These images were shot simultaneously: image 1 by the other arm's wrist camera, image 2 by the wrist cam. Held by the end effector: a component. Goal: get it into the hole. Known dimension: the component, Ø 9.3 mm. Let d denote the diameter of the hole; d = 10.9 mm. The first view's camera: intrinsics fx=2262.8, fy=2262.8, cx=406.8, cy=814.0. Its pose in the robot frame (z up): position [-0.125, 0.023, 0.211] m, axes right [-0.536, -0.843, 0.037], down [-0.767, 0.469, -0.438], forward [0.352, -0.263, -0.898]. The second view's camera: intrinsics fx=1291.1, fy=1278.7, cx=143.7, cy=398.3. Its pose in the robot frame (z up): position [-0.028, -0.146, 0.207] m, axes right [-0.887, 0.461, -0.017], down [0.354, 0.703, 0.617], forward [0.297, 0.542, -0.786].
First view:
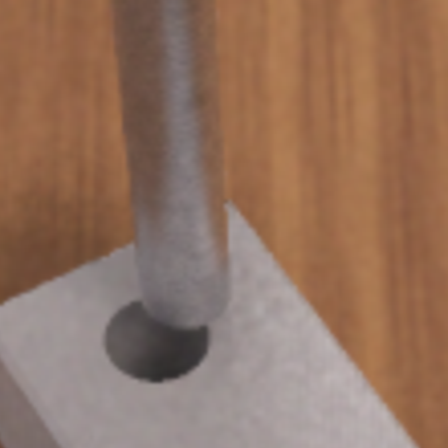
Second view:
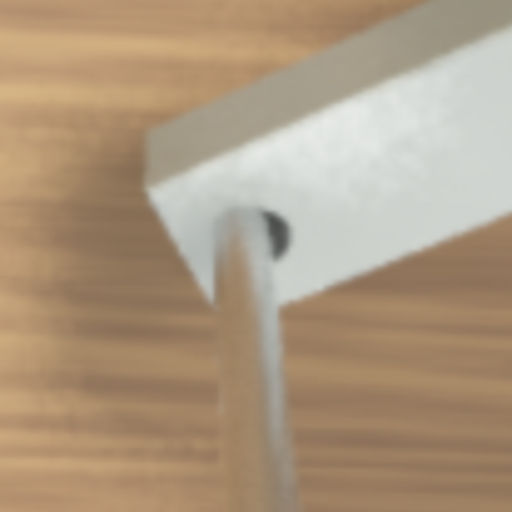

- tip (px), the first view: (185, 292)
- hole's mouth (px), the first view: (157, 338)
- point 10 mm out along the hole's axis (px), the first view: (150, 275)
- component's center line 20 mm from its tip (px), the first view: (174, 155)
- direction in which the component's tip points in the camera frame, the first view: [-0.04, 0.44, 0.90]
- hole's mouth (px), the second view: (258, 238)
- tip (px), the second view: (239, 230)
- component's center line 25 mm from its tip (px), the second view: (247, 317)
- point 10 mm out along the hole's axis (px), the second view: (262, 270)
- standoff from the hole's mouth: 3 mm
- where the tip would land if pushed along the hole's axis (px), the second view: (239, 221)
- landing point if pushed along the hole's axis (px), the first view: (187, 311)
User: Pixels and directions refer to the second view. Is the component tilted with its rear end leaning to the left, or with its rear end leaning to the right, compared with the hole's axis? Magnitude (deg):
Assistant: 0 degrees
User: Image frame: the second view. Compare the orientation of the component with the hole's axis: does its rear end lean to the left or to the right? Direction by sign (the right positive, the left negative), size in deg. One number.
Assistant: 0
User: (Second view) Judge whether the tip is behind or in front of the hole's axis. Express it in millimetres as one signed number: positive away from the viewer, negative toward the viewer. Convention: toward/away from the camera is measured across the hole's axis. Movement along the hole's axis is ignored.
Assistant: -4
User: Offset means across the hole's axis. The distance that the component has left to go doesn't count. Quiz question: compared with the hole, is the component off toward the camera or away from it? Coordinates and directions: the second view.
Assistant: Toward it
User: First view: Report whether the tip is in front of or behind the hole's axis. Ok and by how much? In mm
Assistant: behind, 3 mm
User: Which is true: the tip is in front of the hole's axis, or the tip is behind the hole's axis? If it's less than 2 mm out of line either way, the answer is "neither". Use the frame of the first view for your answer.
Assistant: behind
